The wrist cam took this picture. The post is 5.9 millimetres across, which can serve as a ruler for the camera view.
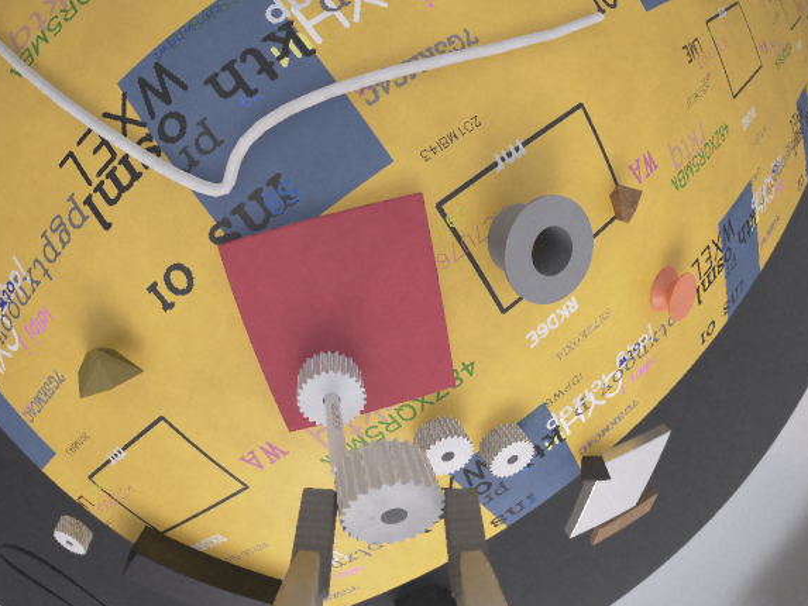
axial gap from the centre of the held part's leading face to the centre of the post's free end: 6.8 mm
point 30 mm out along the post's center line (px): [353, 553]
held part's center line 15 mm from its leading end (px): [393, 512]
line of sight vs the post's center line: 46°
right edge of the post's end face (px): [348, 471]
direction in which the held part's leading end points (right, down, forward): [-0.20, -0.28, 0.94]
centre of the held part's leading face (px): [382, 473]
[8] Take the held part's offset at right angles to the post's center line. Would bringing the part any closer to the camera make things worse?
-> Yes
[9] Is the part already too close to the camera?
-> Yes
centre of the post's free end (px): [340, 472]
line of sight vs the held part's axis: 47°
